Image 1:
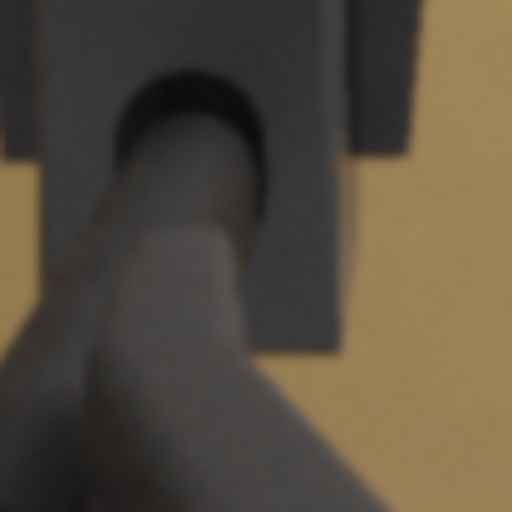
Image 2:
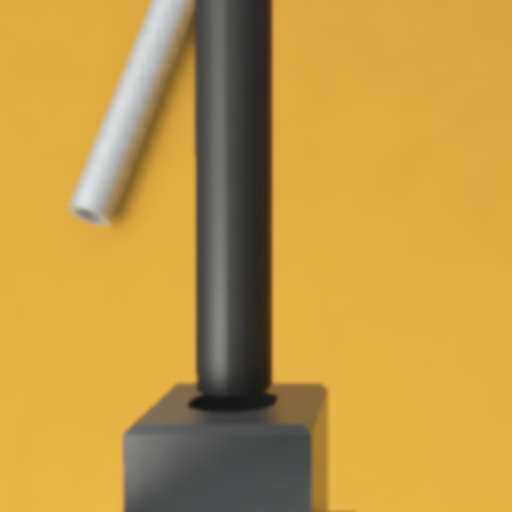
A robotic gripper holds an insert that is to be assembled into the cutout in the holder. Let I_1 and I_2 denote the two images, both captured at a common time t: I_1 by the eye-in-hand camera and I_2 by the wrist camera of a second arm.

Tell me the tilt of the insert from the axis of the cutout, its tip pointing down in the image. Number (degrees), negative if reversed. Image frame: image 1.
1
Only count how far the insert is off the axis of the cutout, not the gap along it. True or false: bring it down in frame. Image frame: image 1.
False
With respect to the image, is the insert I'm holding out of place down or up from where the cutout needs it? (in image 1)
down
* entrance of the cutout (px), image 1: (190, 169)
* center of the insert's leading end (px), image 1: (190, 204)
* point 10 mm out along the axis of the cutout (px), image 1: (176, 202)
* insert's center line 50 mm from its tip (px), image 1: (91, 405)
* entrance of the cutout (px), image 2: (233, 401)
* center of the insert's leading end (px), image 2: (234, 385)
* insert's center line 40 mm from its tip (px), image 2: (234, 41)
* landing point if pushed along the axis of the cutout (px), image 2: (234, 397)
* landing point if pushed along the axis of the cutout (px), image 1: (192, 199)
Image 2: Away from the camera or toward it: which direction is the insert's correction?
Toward the camera.
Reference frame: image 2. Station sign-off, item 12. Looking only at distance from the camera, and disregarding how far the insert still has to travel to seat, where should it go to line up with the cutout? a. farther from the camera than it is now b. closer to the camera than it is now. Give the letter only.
b
